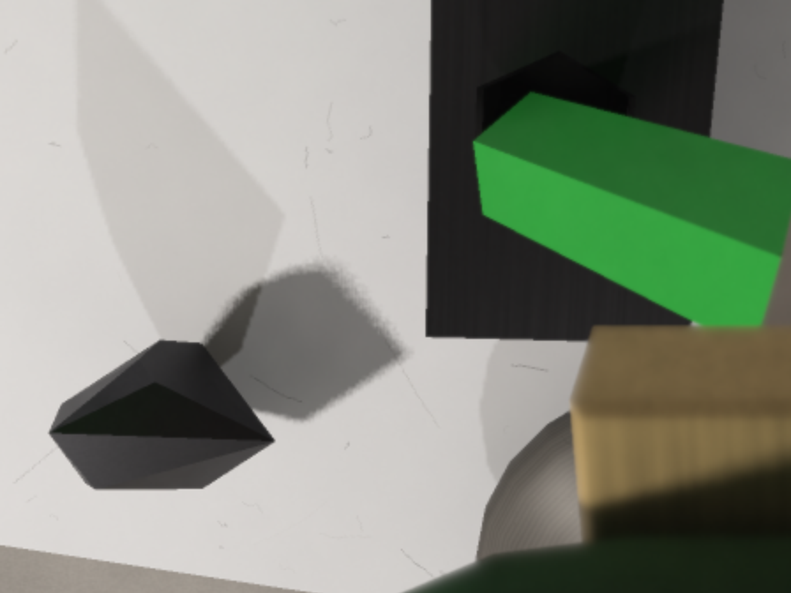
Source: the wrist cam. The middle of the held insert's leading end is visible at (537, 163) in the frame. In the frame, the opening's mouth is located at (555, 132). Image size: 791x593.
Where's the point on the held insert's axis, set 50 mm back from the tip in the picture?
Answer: (677, 215)
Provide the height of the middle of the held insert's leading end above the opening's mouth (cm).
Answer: 0.7 cm
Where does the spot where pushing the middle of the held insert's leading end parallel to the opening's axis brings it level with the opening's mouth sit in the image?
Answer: (541, 144)
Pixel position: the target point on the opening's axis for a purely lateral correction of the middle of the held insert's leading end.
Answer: (551, 151)
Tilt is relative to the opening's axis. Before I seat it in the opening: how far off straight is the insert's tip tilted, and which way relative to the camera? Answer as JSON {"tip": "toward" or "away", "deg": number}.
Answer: {"tip": "away", "deg": 23}
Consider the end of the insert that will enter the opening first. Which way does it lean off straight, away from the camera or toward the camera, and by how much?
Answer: Away from the camera, 23°
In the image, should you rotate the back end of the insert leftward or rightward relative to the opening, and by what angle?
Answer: Leftward, 23°
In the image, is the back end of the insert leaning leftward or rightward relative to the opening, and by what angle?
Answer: Rightward, 23°
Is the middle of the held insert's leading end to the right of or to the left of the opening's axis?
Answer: Left
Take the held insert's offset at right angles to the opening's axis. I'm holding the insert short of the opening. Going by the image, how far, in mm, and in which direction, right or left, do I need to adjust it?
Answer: 2 mm, right
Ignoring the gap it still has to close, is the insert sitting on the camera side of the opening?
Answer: No
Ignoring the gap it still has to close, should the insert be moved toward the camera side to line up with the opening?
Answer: Yes
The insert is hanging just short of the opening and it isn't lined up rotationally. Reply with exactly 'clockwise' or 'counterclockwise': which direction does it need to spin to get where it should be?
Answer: clockwise
